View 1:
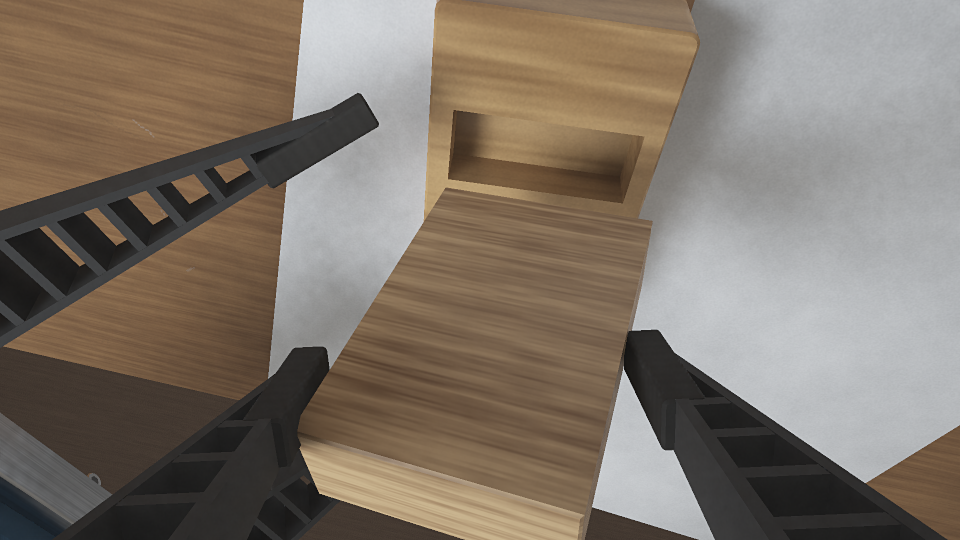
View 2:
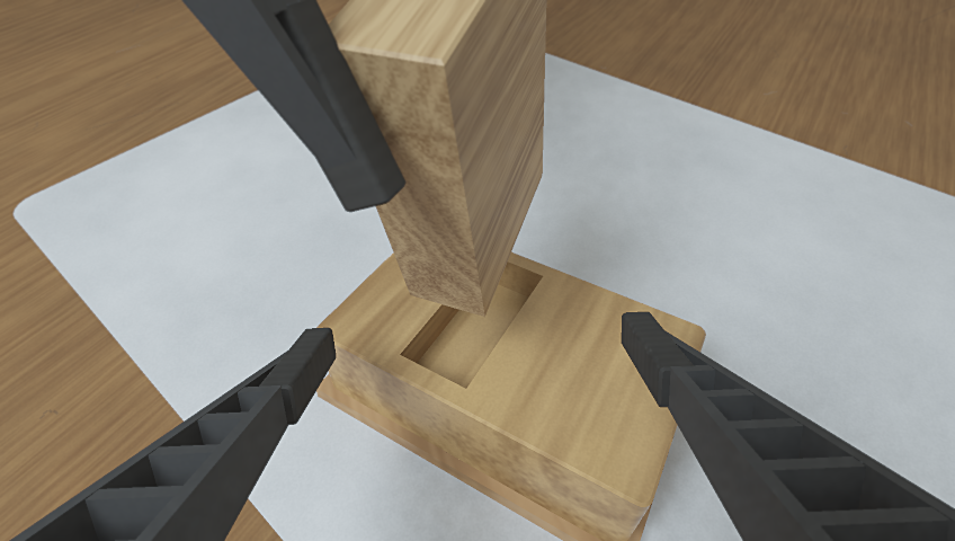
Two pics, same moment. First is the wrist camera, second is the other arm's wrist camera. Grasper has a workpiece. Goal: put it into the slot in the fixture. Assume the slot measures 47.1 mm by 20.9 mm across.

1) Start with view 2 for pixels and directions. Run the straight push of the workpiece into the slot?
Not yet. Tilt the workpiece's rear end 6° right and 12° farther from the camera, pivoting on its leading end. Turn it 9° clockwise, as seen from its rear end. Move the workpiece 1.1 mm closer to the camera. Then slide it straight in.
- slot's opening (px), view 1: [542, 158]
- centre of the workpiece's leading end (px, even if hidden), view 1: [544, 236]
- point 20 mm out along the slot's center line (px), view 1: [539, 207]
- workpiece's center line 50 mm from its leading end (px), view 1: [468, 419]
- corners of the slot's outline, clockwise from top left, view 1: [453, 109], [644, 136], [622, 203], [447, 179]
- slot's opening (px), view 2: [476, 312]
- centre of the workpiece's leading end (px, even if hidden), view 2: [480, 232]
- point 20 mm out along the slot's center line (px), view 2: [477, 263]
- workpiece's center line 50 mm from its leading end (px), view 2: [456, 56]
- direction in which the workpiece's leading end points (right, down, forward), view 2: [0.08, 0.55, 0.83]
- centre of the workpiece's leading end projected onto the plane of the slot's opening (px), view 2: [479, 309]
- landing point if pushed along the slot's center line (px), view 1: [546, 159]
